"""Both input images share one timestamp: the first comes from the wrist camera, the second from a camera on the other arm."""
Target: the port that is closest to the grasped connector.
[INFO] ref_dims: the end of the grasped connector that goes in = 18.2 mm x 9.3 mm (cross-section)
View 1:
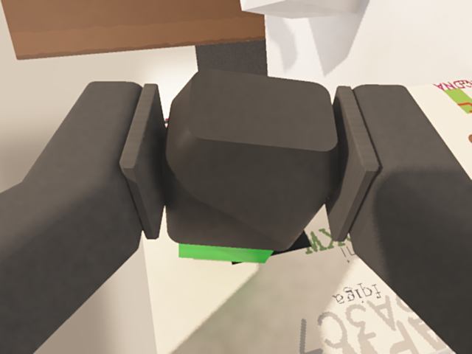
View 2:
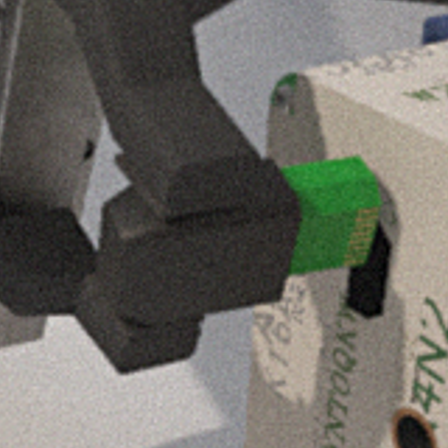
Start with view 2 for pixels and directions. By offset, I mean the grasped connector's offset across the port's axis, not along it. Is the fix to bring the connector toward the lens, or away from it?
Away from the lens, 5 mm.

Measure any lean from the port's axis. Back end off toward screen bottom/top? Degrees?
Toward screen top, 4°

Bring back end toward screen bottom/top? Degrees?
Toward screen bottom, 4°

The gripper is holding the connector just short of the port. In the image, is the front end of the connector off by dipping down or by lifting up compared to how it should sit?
down

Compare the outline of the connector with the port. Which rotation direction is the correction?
Counterclockwise

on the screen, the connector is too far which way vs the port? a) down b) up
b

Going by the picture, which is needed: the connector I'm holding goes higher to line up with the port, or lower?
lower

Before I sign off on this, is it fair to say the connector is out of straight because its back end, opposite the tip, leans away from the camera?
Yes

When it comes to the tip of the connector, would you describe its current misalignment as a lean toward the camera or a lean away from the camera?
Toward
